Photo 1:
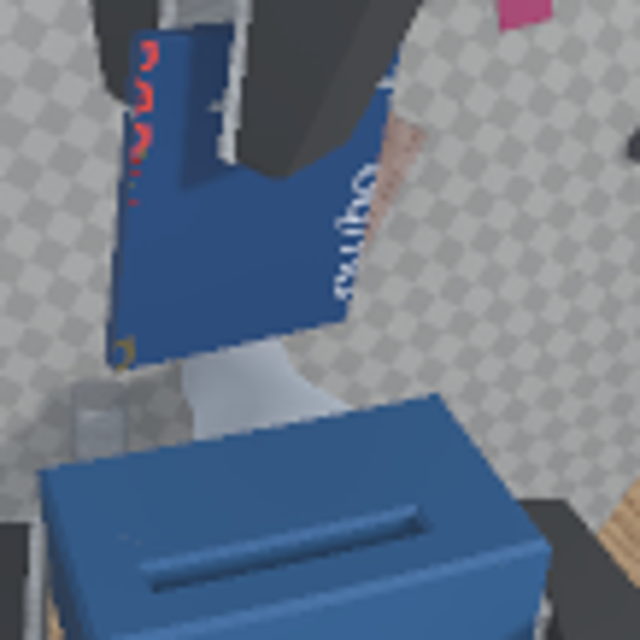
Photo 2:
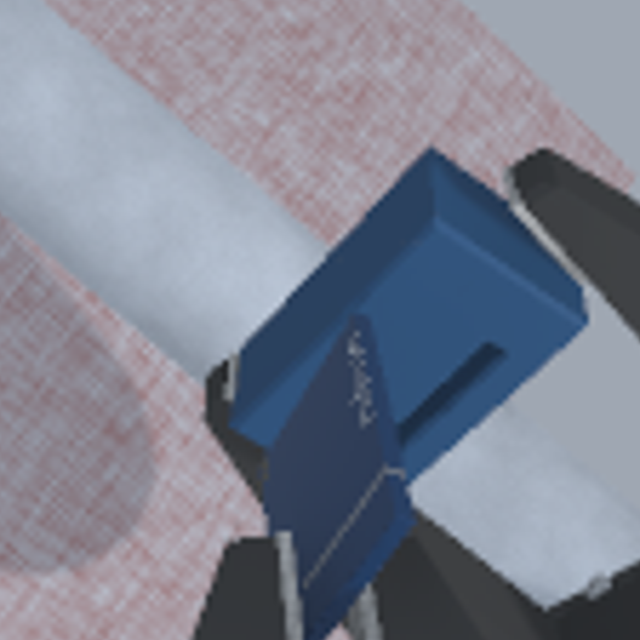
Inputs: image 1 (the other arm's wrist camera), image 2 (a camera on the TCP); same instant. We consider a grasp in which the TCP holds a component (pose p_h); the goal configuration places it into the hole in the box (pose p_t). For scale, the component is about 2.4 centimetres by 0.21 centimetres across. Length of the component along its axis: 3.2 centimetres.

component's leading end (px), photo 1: (229, 341)
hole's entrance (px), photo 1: (288, 548)
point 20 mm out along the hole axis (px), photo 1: (293, 356)
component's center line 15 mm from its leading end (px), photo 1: (249, 203)
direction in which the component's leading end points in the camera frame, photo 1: [-0.10, 0.85, 0.51]
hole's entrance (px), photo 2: (429, 410)
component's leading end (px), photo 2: (312, 393)
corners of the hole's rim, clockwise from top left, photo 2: (360, 462), (486, 345), (502, 355), (375, 471)
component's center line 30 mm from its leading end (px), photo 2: (342, 588)
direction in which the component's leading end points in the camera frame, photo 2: [-0.04, -0.52, 0.85]
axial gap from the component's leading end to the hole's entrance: 10.0 mm
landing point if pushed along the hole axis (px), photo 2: (316, 339)
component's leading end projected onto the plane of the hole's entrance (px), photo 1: (229, 428)

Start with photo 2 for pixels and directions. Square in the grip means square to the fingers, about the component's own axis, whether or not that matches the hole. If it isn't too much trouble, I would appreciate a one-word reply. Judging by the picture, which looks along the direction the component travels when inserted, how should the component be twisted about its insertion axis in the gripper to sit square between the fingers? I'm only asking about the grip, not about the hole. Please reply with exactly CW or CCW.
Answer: CCW

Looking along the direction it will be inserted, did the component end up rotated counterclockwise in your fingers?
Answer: No

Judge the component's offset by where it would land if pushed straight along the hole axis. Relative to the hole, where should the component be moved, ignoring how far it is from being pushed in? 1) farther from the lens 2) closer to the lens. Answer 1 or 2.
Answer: 1

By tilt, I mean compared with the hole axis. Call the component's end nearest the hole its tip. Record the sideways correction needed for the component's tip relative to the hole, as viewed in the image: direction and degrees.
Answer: Right, 8°

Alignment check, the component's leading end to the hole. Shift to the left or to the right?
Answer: right

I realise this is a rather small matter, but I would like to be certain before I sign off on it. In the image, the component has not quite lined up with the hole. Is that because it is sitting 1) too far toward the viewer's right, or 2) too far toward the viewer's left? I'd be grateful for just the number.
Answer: 2

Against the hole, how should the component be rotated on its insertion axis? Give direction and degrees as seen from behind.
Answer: Clockwise 10°

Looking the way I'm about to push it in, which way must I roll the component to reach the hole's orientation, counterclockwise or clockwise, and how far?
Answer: Clockwise, 10°.
